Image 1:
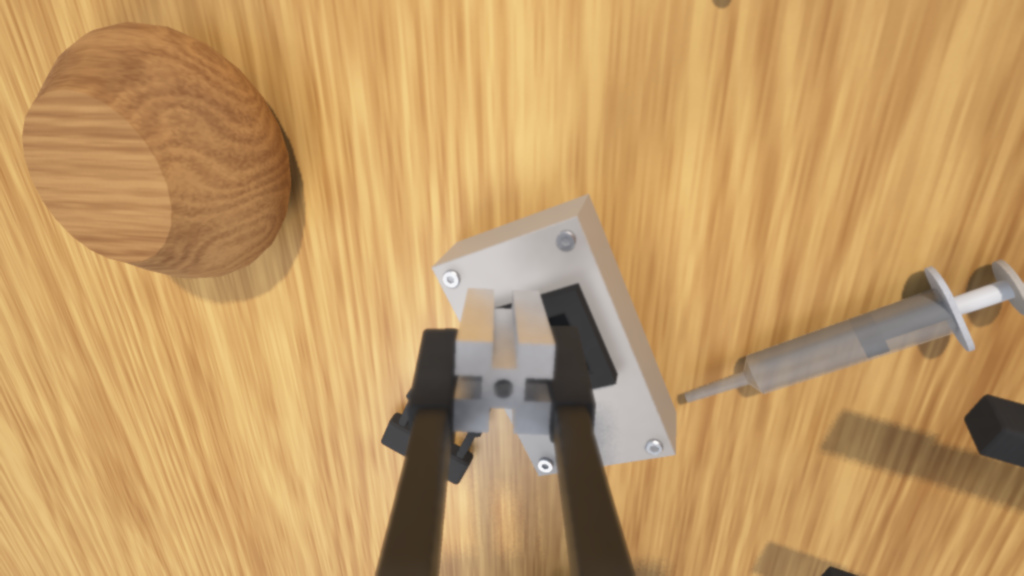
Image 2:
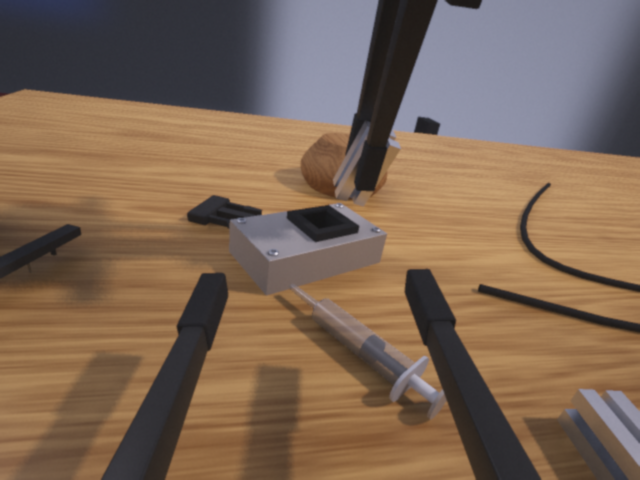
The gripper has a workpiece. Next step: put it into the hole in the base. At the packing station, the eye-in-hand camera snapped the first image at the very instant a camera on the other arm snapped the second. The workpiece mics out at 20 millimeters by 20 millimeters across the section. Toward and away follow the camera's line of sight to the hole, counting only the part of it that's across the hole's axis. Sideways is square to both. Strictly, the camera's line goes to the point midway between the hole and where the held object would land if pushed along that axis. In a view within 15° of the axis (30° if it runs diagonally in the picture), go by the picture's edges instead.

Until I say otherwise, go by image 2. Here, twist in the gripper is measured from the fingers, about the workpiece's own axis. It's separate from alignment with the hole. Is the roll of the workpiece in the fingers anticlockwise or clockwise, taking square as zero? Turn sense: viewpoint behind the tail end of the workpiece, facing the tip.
clockwise

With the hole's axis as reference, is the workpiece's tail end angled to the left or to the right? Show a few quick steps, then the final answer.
Tip at (348,192)
10 mm back along its center line: (354,181)
If it were straight, that would be at (350,178)
The difference has a component of 4.5 px to the right
At about 1.54 px/mm, that's 4.5 / 1.54 = 2.9 mm
Its tail end leans asin(2.9 / 10) = 17° that way, so its tip points to the left
So: right

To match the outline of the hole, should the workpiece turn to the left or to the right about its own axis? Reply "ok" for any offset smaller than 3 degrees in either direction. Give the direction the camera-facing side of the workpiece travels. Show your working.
Across its tip, its midline runs from (334,188) to (361,196)
Matched to the hole, that would run from (336,193) to (358,192)
So it's rolled about 26° to the left
So: right

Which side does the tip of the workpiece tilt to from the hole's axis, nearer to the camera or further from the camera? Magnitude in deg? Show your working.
Tip at (348,192)
10 mm back along its center line: (354,181)
If it were straight, that would be at (350,178)
The difference has a component of 1.0 px nearer to the camera
At about 0.5 px/mm, that's 1.0 / 0.5 = 2.0 mm
Its tail end leans asin(2.0 / 10) = 12° that way, so its tip points further from the camera
So: further, 12 degrees

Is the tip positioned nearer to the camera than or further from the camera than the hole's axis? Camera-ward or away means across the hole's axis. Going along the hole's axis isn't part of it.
further
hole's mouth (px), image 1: (546,351)
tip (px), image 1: (501,323)
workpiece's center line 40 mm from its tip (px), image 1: (503,377)
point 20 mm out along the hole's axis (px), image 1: (531,388)
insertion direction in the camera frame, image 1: [0.27, -0.42, 0.87]
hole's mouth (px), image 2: (323,218)
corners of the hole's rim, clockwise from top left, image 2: (301,213), (326,209), (345,222), (319,227)
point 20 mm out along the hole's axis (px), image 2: (327,189)
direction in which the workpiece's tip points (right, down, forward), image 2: [-0.40, 0.66, 0.64]
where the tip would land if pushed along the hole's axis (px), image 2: (344,212)
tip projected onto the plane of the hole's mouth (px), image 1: (515,300)

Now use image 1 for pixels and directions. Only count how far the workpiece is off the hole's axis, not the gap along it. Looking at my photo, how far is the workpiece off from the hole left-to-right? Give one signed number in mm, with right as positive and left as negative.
-15.7 mm

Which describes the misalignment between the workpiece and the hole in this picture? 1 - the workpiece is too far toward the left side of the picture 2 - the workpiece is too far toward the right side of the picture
1
